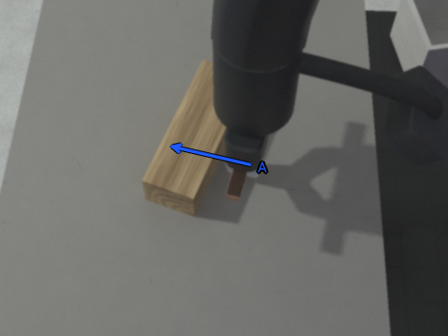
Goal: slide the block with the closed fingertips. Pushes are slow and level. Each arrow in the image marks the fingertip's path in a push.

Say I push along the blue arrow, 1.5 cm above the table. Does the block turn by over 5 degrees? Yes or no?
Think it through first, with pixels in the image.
The push goes from (249, 164) to (172, 146).
In the image, it goes mostly left.
The center of mass is at (199, 135).
The push's line passes below the center of mass.
Pushing left, below the center of mass, turns it clockwise.
Answer: Yes
